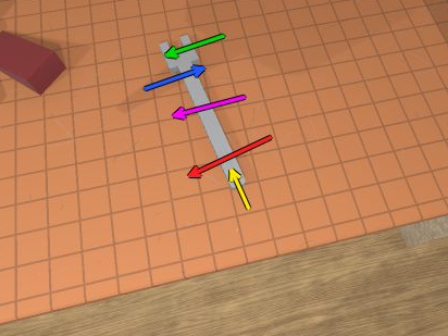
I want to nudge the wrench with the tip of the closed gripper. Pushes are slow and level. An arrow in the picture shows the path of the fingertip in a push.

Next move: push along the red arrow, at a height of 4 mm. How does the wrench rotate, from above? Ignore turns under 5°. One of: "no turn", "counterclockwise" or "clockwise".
clockwise
